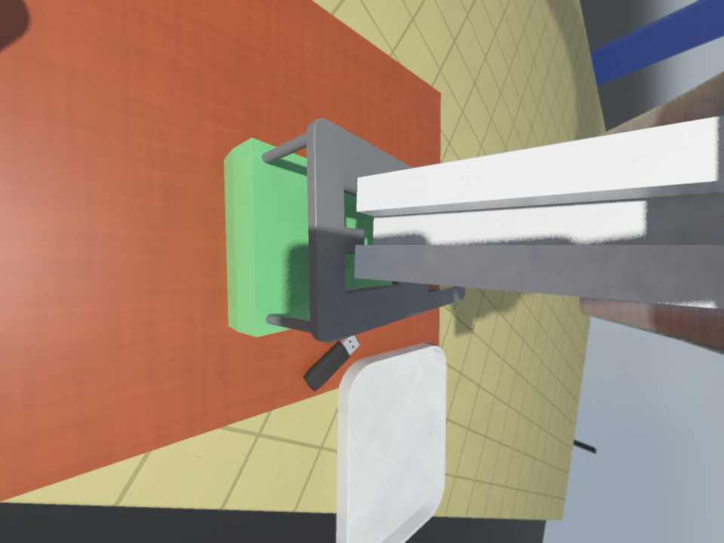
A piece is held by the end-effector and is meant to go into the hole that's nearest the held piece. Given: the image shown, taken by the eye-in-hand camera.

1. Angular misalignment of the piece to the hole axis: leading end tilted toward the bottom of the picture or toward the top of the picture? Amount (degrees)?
4° up
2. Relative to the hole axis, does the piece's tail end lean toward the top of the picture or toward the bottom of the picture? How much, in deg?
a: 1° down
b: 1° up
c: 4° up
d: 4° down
d
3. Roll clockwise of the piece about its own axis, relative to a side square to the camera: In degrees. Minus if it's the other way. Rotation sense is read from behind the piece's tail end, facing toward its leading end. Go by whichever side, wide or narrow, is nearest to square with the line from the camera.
6
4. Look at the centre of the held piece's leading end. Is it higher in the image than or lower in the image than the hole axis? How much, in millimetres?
5 mm higher
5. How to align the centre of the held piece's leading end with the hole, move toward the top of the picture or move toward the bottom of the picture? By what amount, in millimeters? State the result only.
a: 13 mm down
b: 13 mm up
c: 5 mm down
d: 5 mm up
c
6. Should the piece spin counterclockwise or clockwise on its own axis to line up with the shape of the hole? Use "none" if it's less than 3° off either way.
none
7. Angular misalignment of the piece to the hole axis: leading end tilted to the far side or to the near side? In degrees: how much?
4° to the near side
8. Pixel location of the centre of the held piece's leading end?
x=381, y=233
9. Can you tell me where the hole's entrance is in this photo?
x=375, y=243
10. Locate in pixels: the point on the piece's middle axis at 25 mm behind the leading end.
x=431, y=231
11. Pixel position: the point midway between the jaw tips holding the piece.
x=584, y=229
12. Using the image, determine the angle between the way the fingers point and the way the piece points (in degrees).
28
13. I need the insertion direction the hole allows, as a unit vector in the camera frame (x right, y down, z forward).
[-0.78, 0.00, 0.62]
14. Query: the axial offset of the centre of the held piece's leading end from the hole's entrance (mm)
4
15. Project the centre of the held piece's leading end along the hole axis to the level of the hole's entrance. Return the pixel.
x=374, y=233
